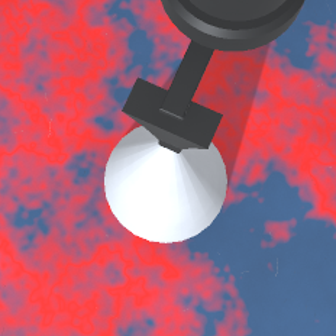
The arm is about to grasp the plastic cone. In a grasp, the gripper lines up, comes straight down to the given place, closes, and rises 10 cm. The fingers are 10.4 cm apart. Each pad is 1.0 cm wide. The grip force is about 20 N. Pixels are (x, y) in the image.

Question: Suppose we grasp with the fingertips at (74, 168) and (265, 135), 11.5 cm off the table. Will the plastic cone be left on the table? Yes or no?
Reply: No
